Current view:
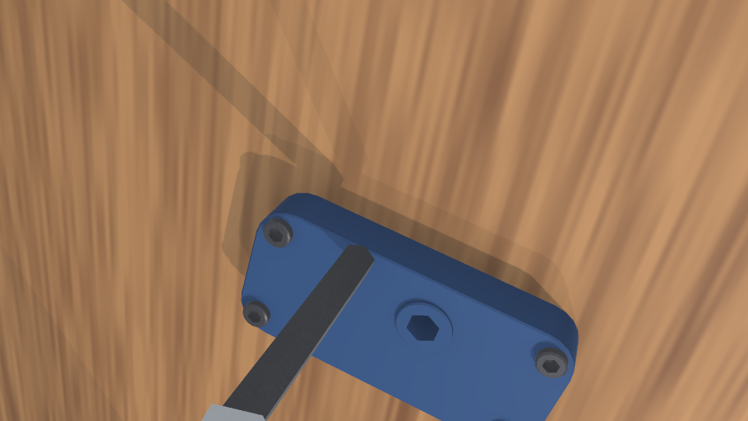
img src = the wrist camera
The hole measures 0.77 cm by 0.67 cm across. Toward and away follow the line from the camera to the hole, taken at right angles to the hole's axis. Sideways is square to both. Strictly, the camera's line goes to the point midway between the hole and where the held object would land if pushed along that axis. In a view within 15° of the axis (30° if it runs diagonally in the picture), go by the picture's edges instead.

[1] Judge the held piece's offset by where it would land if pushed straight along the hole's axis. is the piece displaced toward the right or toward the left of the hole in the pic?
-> toward the left

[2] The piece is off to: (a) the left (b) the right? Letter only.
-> a

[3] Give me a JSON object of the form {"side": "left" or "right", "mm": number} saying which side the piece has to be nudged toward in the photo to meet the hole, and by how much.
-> {"side": "right", "mm": 19.5}

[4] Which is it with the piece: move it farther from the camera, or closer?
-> Move it farther from the camera, 9.0 mm.

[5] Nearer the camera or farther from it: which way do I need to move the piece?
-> Farther from it.

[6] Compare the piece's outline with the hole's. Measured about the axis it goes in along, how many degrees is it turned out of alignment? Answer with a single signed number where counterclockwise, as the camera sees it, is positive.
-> -6 degrees

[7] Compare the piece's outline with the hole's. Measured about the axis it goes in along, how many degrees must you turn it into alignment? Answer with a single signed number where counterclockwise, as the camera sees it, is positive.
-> +6 degrees
